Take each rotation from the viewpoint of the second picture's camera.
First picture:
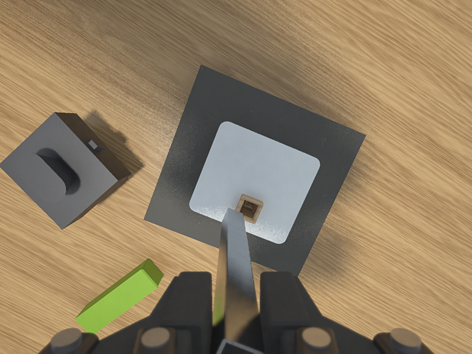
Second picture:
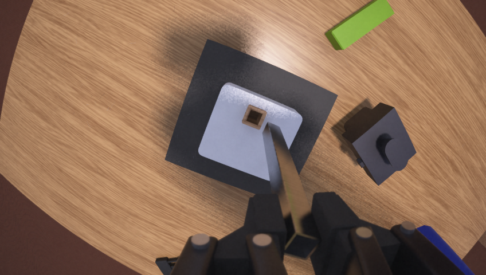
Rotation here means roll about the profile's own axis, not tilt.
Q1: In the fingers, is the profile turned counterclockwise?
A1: No
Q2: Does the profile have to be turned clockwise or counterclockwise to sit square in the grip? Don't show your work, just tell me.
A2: Counterclockwise
